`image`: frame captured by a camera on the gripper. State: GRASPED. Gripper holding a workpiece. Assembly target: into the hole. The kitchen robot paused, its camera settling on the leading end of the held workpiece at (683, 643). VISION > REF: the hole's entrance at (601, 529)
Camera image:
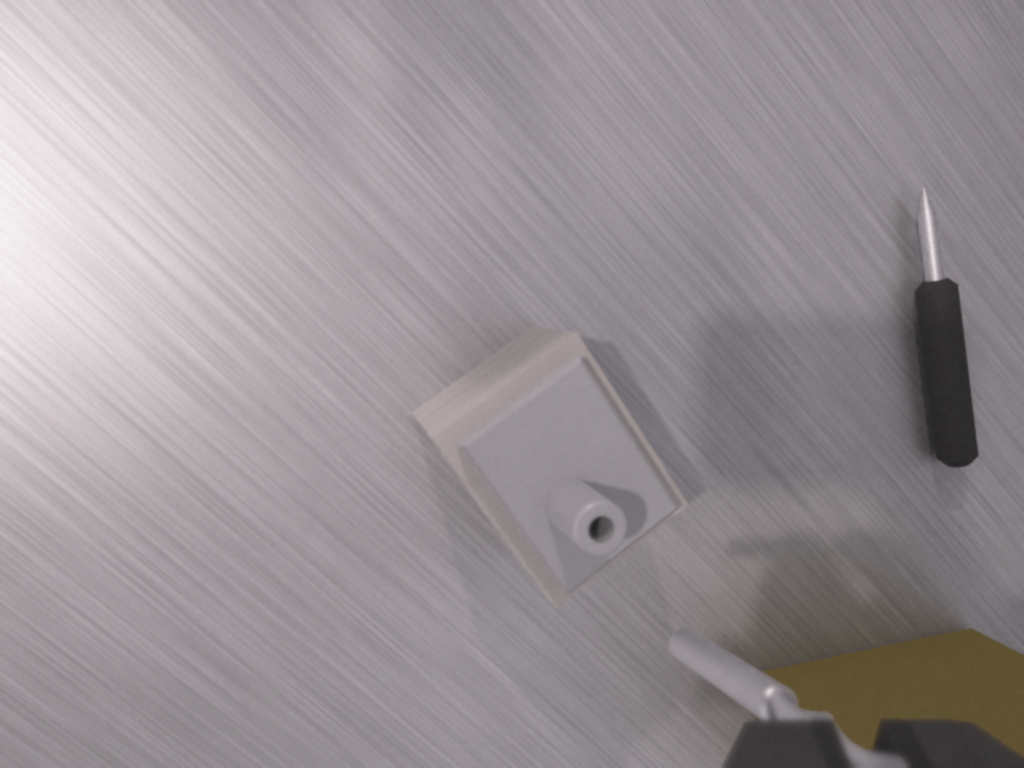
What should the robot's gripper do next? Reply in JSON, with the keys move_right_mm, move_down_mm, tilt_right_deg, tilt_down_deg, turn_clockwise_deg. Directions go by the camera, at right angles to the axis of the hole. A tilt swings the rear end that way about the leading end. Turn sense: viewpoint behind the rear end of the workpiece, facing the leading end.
{"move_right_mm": -2.8, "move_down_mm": -8.9, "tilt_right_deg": 2, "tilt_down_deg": 9, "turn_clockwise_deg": 0}

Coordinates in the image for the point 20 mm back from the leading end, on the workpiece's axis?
(751, 688)

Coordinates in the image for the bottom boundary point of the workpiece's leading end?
(683, 655)

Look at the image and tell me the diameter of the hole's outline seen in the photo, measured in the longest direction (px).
28 px

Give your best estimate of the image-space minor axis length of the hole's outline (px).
25 px

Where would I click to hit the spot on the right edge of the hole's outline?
(614, 528)

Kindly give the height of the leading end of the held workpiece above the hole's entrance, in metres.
0.0256 m

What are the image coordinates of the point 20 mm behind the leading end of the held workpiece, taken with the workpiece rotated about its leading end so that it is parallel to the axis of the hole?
(758, 714)

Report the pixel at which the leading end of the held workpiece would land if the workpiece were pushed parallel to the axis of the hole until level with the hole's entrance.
(616, 580)

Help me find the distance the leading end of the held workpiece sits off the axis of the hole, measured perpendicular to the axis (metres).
0.0093 m
